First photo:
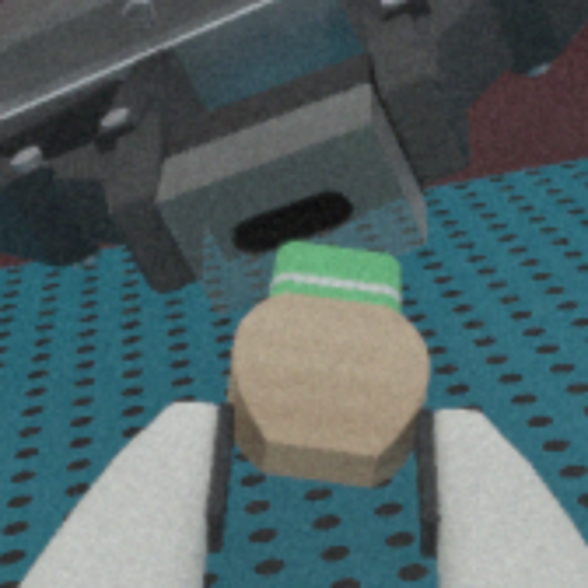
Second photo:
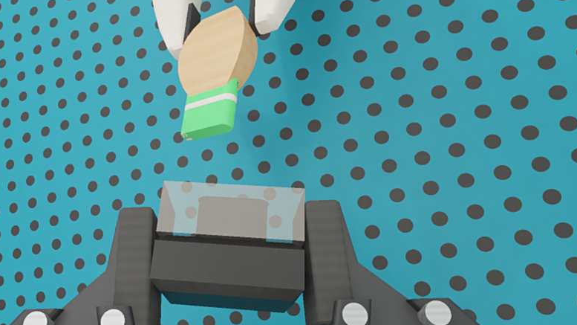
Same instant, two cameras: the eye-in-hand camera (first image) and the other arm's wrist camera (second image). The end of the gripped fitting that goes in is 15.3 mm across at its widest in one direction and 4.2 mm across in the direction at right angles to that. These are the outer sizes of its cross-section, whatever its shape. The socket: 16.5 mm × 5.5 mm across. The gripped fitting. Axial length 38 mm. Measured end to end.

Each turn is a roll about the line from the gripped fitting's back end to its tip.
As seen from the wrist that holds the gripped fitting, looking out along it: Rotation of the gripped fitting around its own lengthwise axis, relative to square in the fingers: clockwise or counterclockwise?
clockwise

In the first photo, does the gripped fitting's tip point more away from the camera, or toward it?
away
